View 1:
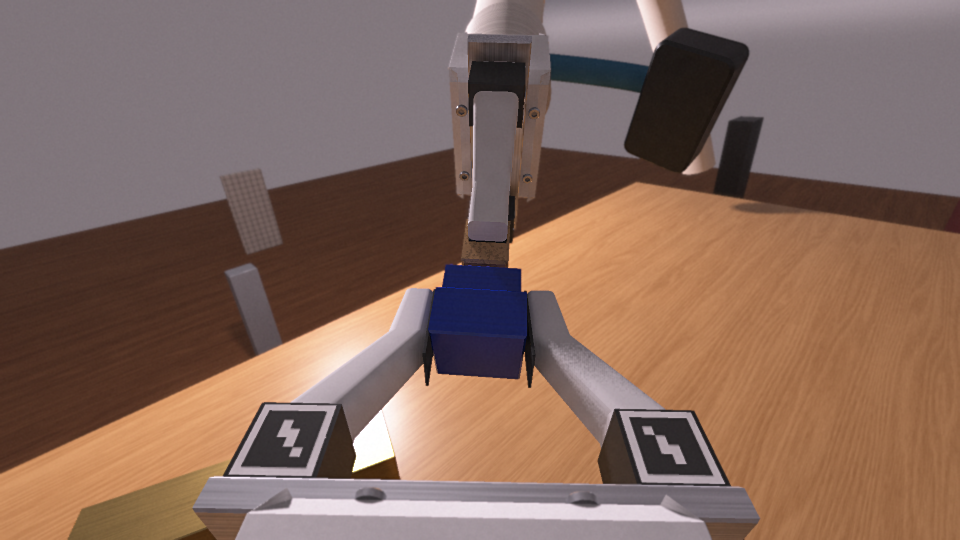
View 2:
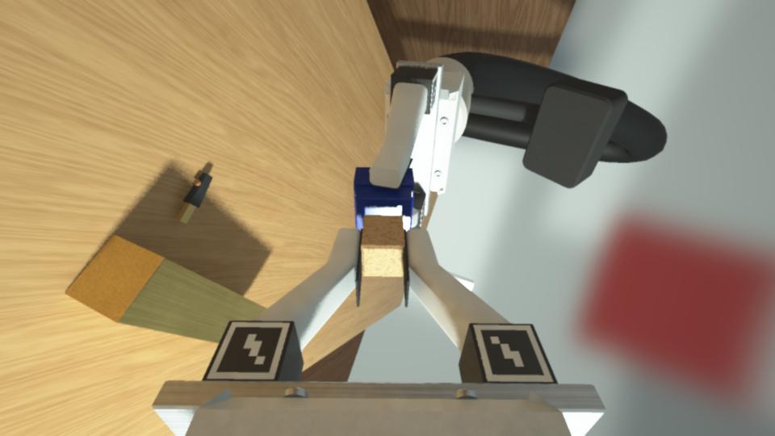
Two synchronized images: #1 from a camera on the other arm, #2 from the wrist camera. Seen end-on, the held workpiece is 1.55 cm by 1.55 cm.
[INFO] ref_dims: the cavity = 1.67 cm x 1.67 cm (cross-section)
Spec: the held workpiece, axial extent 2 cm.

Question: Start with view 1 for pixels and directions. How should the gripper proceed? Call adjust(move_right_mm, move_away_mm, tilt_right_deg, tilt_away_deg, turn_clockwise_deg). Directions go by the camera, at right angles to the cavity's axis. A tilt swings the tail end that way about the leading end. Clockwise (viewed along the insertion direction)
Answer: adjust(0.0, 0.0, 0, 0, 0)

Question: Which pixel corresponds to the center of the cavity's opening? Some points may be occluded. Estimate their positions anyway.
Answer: (483, 288)

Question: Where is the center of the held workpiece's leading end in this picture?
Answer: (484, 276)

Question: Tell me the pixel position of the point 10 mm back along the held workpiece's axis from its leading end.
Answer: (486, 254)

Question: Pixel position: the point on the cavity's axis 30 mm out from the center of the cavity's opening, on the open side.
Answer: (489, 224)

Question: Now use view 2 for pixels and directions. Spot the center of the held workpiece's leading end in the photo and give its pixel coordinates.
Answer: (383, 228)

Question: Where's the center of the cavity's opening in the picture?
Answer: (383, 221)

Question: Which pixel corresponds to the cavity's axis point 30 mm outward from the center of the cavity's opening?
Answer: (382, 272)

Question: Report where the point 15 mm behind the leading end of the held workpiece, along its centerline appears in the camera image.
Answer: (383, 253)

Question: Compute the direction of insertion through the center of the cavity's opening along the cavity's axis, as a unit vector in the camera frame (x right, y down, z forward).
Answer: [0.00, -0.59, 0.81]

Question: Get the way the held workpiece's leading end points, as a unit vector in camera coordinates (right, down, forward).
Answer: [0.00, -0.59, 0.81]

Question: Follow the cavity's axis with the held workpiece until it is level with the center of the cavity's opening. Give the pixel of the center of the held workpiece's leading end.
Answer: (383, 221)

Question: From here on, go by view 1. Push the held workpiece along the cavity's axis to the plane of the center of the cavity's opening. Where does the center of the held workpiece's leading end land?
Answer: (483, 288)

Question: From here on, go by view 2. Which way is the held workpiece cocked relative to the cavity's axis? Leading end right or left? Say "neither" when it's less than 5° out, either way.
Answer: neither
